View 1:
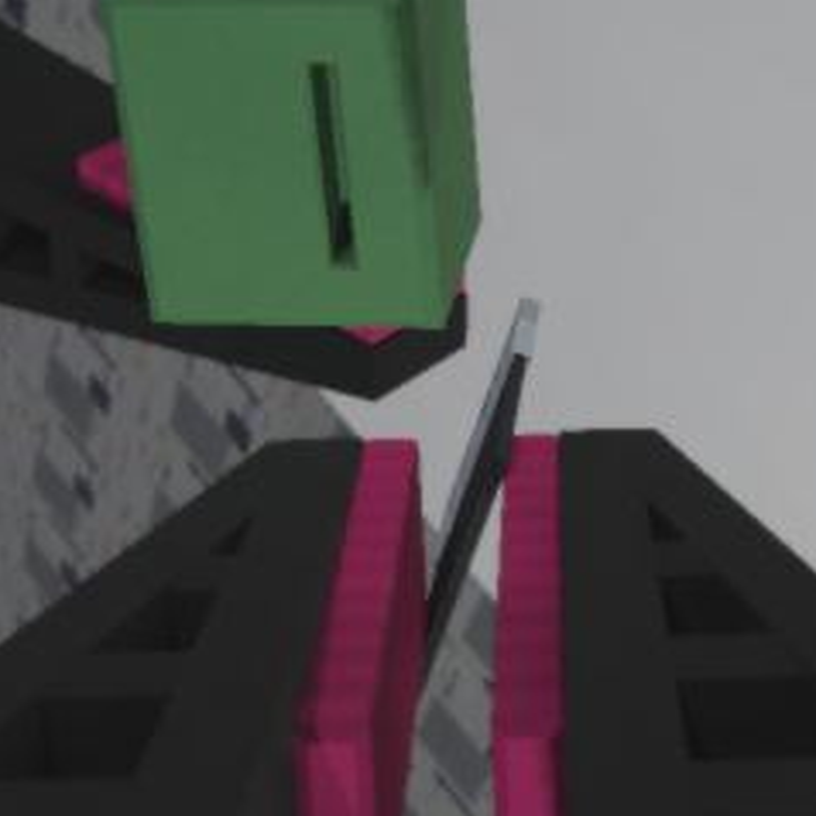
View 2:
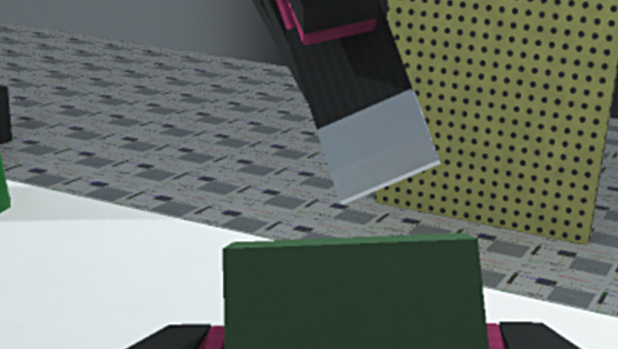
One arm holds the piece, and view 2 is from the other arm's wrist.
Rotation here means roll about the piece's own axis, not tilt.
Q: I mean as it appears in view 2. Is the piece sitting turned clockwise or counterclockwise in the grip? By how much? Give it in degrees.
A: 21° counterclockwise
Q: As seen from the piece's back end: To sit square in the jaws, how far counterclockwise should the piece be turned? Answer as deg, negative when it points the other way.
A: 21
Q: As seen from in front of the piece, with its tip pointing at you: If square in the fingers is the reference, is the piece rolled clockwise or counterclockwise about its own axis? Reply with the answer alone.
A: Counterclockwise
